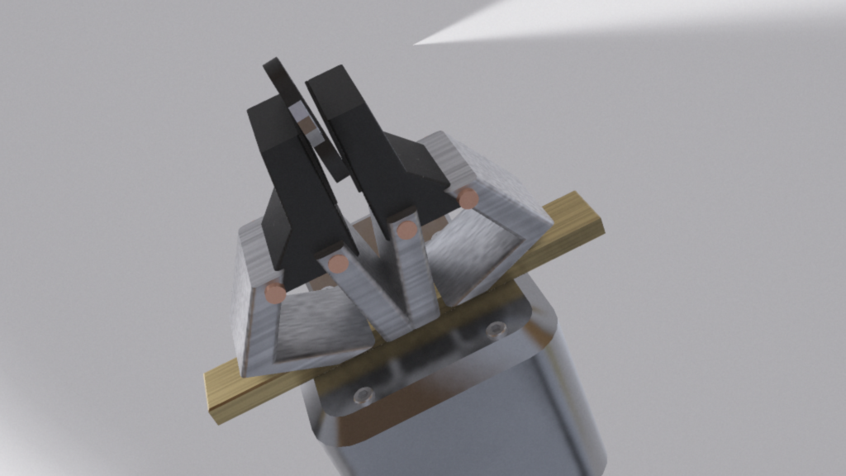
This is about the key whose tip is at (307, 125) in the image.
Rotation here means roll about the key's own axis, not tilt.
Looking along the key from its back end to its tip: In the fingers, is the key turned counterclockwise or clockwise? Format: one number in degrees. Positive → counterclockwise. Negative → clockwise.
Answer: -6

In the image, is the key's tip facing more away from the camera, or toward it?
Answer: Toward
